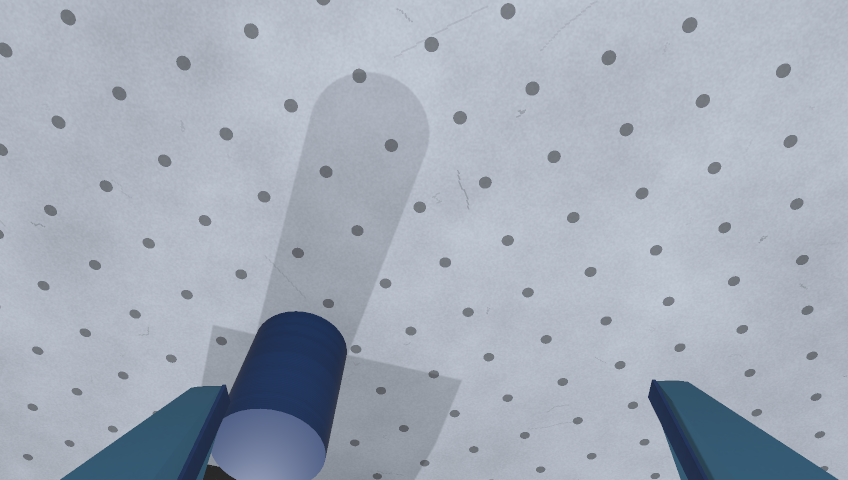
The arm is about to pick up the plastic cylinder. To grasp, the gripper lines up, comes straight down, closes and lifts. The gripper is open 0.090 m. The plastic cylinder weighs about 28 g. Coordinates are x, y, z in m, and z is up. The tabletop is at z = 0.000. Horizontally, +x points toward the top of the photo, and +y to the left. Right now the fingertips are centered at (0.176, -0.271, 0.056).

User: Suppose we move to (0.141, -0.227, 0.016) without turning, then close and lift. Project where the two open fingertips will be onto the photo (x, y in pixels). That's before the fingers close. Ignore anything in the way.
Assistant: (149, 382) and (437, 378)

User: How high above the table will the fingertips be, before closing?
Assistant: 0.016 m

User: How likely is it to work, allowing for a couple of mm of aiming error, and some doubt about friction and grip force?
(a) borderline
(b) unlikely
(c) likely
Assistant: c

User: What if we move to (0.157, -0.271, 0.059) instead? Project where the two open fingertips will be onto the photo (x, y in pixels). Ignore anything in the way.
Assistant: (238, 464) and (637, 460)
